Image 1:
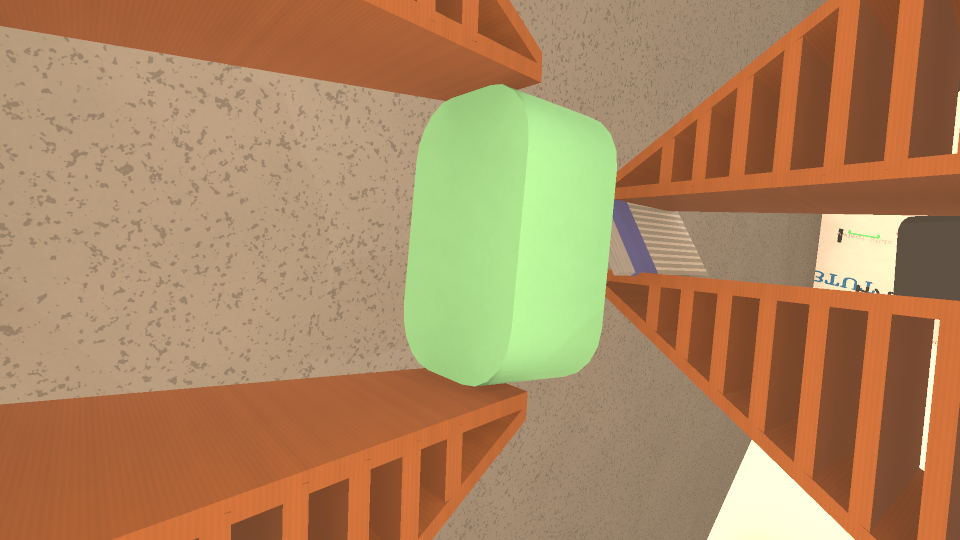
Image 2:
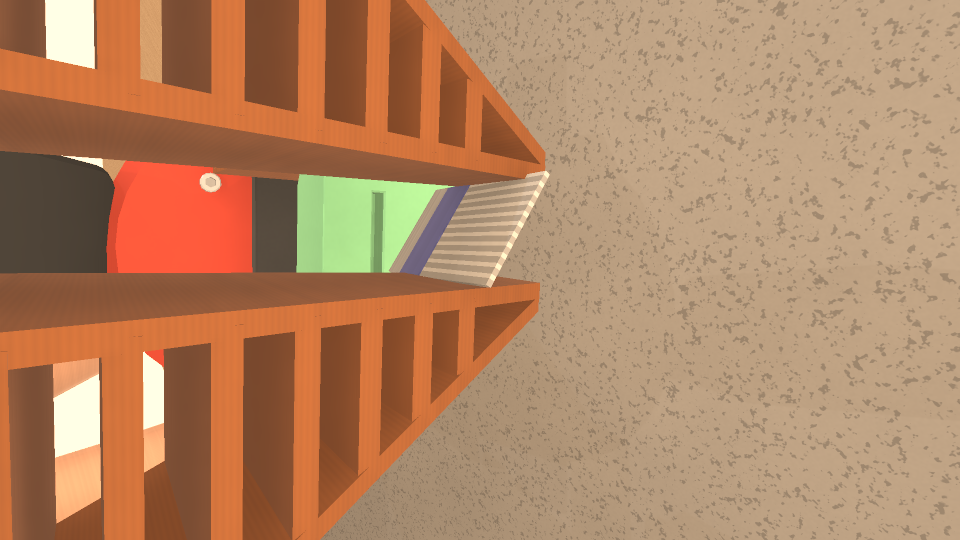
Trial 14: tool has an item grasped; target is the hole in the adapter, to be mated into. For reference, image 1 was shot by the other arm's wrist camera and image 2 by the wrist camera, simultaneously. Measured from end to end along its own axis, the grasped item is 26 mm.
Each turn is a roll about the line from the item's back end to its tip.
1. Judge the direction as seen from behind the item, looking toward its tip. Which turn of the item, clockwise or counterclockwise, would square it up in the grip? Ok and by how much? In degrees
31 degrees counterclockwise
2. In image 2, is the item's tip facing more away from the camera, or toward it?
away
